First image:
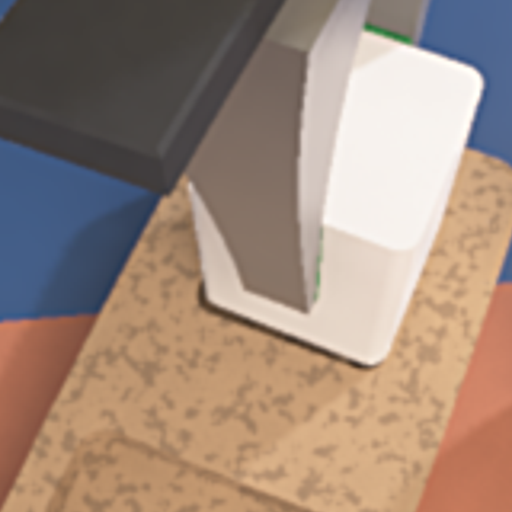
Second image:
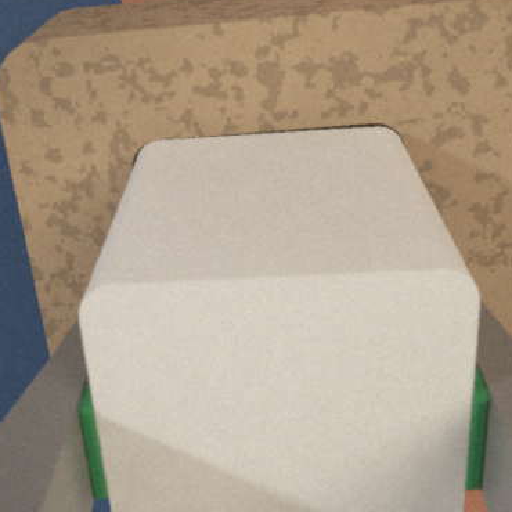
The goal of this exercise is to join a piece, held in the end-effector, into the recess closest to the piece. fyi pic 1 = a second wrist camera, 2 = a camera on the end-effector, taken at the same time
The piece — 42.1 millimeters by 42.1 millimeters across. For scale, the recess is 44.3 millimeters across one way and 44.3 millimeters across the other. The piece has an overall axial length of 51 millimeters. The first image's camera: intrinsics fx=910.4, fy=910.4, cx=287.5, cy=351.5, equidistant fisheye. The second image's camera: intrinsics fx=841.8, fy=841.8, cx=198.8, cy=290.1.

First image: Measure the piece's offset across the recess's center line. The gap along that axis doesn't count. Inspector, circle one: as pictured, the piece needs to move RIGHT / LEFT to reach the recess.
Left

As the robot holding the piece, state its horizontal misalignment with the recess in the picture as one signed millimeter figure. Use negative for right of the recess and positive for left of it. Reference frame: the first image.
-1 mm

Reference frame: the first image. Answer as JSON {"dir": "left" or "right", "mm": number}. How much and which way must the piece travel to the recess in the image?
{"dir": "left", "mm": 1}
